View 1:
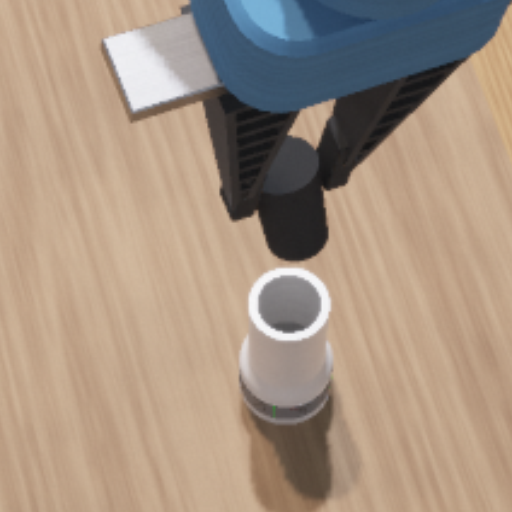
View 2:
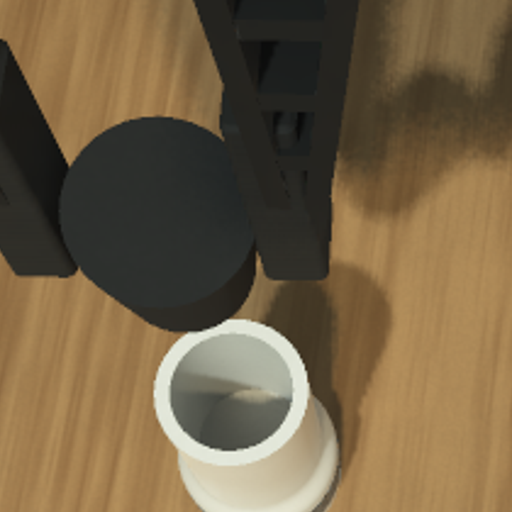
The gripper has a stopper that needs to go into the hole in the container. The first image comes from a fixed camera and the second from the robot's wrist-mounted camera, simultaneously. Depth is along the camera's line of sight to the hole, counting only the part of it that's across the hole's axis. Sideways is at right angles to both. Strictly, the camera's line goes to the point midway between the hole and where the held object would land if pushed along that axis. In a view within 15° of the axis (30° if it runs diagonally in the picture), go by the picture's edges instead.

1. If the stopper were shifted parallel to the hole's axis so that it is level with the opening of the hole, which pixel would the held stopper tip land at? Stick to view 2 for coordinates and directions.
x=232, y=373

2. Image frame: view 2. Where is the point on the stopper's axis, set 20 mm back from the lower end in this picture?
x=169, y=232

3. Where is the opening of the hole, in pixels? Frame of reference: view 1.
x=289, y=303

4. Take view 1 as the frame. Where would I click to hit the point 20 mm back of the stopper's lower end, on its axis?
x=287, y=190

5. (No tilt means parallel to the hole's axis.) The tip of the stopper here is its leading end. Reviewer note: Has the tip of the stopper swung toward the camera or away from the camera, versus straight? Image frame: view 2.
The tip has swung 12° away from the camera.

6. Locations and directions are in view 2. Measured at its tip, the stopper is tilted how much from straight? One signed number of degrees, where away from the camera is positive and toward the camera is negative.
+12°

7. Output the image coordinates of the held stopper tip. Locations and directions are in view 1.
x=297, y=236

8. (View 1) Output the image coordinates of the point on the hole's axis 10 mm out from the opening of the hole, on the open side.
x=290, y=288

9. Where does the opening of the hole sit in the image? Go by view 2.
x=231, y=391

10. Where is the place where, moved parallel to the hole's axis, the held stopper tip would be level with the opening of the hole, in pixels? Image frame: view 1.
x=293, y=311

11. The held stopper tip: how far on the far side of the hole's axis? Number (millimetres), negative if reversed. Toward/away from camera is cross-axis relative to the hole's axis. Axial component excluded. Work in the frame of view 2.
+3

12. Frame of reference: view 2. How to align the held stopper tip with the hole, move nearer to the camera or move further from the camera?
Nearer

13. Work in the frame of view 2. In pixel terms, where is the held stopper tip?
x=185, y=263

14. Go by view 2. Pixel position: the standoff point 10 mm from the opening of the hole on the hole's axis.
x=223, y=372

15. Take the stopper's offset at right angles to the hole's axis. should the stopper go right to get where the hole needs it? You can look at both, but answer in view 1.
no

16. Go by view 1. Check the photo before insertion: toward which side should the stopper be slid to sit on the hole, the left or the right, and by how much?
The left, 1 mm

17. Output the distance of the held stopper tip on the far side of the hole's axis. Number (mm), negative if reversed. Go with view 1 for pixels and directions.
-2
